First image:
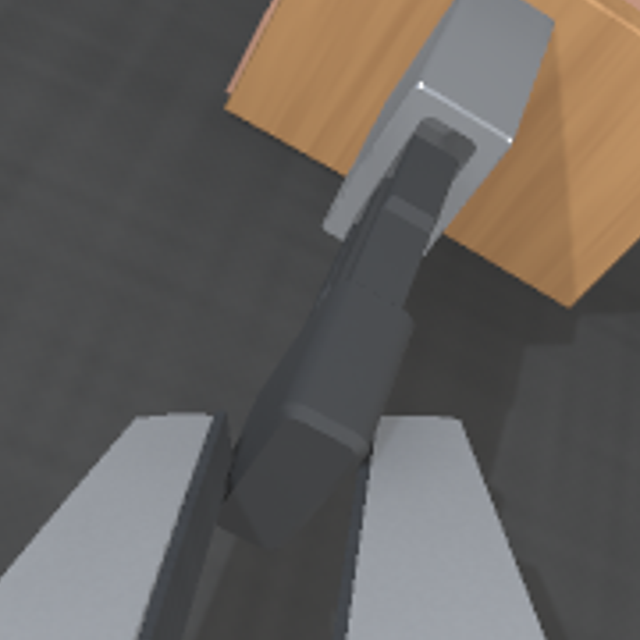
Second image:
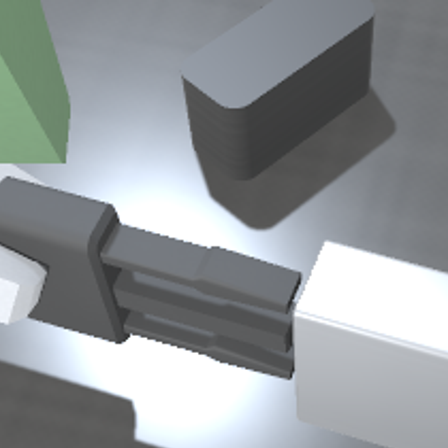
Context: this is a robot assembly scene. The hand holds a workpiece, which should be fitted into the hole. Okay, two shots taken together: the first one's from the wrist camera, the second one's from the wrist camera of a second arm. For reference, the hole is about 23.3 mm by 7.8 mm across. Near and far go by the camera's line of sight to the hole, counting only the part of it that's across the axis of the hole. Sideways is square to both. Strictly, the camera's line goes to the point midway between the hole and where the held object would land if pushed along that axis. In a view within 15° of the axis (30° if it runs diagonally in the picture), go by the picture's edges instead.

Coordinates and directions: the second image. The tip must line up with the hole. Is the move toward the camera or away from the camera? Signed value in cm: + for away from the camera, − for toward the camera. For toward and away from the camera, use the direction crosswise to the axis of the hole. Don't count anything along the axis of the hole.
-0.04
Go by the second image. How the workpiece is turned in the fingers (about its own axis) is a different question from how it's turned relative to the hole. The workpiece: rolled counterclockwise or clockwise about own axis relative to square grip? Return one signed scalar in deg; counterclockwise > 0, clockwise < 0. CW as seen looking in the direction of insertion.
-29.8
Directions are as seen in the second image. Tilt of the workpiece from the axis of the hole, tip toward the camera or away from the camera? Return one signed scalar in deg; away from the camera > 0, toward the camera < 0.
0.2
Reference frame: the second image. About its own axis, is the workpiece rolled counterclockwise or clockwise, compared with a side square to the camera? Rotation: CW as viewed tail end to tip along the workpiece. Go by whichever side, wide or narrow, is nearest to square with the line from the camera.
Counterclockwise
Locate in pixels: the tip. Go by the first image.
(401, 197)
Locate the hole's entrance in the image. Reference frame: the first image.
(410, 187)
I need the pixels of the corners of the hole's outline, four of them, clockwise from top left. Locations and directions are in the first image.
(426, 112), (480, 145), (397, 255), (347, 226)
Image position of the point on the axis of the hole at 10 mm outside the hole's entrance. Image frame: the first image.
(389, 236)
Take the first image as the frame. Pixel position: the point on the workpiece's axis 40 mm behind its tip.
(301, 433)
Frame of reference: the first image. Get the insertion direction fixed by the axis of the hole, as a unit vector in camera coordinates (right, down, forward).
[0.23, -0.76, 0.60]
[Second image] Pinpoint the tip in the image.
(295, 329)
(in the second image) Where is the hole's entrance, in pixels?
(309, 336)
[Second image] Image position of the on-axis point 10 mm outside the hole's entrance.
(248, 318)
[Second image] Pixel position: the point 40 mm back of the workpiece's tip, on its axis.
(57, 262)
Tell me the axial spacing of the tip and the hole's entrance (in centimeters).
0.25 cm
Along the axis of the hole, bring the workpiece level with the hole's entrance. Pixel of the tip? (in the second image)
(310, 333)
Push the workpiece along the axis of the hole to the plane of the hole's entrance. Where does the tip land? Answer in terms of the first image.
(406, 185)
